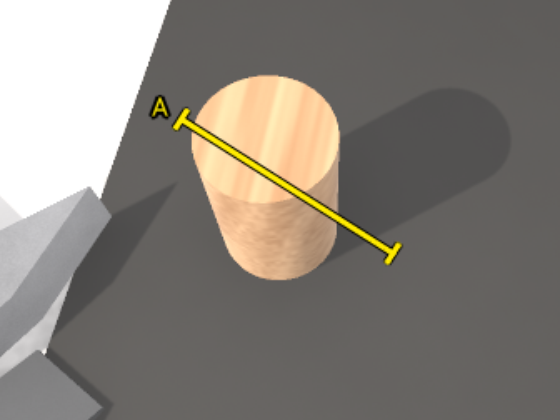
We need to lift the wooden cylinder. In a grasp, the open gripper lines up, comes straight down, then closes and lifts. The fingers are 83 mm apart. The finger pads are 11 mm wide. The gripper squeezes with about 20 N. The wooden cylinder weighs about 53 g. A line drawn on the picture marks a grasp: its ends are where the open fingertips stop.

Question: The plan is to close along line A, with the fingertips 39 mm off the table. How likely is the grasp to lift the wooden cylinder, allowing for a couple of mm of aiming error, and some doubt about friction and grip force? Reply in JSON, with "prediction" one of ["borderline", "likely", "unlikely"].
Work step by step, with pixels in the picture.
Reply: Open fingertips: (181, 119) and (392, 253)
Way in: clear.
The fingers overlap it by 24 mm from their tips.
Width at the pads: 41 mm
Once gripped, the pads press on it head-on.
Weight: about 53 g
Center of mass: (273, 187), 0 mm horizontally from the middle of where it's gripped
The pads can hold that.
Answer: {"prediction": "likely"}
